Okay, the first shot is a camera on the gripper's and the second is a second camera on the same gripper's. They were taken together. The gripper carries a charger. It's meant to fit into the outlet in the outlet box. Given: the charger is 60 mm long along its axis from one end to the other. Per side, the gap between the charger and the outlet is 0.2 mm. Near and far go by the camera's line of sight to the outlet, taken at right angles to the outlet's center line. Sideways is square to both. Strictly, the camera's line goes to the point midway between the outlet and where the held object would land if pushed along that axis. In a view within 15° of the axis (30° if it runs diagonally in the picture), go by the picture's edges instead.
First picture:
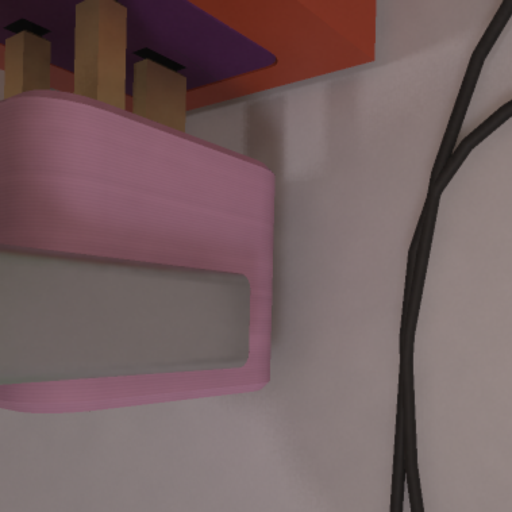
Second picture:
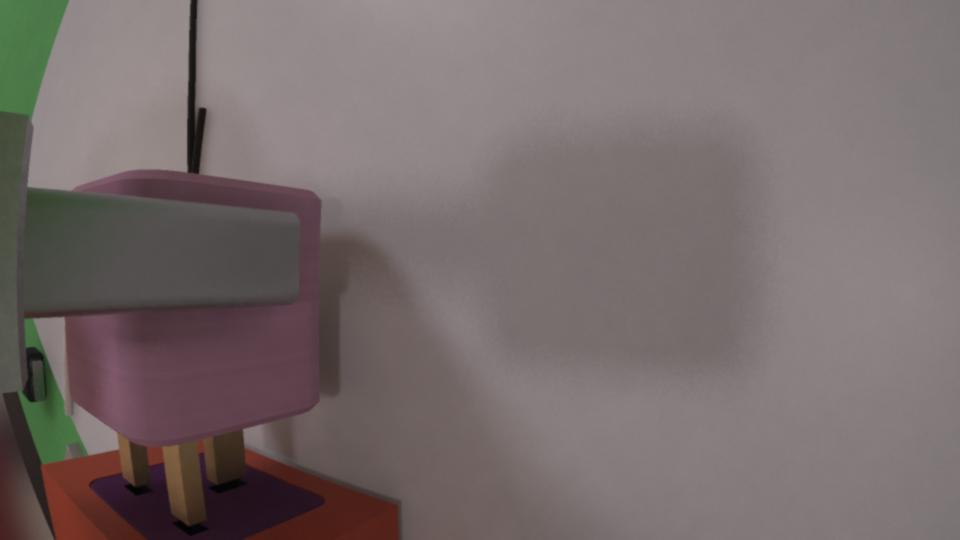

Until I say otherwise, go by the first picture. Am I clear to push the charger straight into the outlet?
Yes. It's lined up and straight, so push it straight in.
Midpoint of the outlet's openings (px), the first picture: (120, 41)
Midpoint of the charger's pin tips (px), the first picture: (121, 49)
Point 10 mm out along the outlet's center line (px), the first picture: (119, 97)
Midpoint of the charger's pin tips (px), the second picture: (199, 487)
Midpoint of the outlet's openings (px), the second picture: (200, 494)
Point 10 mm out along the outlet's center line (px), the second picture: (195, 450)
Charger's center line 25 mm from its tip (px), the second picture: (188, 371)
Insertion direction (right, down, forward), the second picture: [-0.03, 1.00, 0.01]
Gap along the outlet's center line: 0.0015 m
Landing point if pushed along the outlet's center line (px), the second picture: (200, 494)
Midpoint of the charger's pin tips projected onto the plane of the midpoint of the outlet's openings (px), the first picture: (121, 41)
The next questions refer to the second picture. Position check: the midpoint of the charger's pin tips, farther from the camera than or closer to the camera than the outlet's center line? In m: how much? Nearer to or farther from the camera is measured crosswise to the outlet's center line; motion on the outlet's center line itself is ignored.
0.0001 m farther
